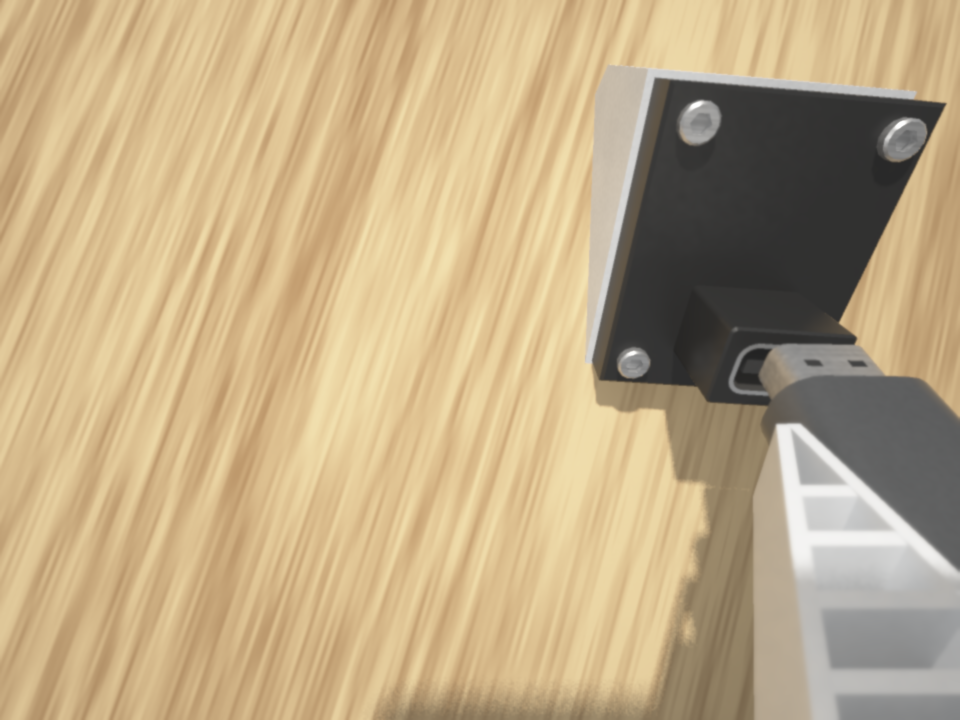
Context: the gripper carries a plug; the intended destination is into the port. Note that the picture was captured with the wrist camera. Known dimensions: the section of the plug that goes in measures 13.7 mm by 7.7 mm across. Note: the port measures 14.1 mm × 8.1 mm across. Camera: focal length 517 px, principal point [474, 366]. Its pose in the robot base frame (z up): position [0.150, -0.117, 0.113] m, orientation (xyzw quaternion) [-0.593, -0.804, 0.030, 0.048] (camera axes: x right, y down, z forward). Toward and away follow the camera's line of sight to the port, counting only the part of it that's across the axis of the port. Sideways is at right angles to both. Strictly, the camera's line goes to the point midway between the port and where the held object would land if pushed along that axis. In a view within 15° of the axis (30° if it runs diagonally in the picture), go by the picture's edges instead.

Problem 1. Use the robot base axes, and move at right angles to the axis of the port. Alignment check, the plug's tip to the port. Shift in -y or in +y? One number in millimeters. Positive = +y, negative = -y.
+0.9
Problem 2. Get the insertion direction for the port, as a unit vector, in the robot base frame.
[-0.59, -0.14, -0.79]
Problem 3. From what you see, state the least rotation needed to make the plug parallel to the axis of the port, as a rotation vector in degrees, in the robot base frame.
[2, -10, 0]
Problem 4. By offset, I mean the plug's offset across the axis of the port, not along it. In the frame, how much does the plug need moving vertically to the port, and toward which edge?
3.8 mm, toward the bottom edge
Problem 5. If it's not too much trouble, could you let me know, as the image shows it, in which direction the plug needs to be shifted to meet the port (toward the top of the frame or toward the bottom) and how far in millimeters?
Toward the bottom of the frame, 3.8 mm
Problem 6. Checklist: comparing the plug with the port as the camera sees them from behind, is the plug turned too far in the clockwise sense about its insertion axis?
No
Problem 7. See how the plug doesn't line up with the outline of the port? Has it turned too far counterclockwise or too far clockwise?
counterclockwise
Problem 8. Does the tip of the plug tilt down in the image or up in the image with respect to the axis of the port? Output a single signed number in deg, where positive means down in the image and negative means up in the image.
-8
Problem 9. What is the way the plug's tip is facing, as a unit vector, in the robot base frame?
[-0.72, -0.16, -0.68]
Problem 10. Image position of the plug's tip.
[809, 363]
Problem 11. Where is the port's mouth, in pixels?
[779, 371]
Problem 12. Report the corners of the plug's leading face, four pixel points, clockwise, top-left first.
[772, 342], [868, 344], [843, 382], [753, 381]
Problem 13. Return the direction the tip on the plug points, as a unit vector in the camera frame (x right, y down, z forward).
[0.03, -0.66, 0.75]
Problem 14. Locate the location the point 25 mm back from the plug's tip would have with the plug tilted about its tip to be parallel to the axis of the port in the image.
[935, 482]
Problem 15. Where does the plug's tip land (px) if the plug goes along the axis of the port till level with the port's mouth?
[791, 346]
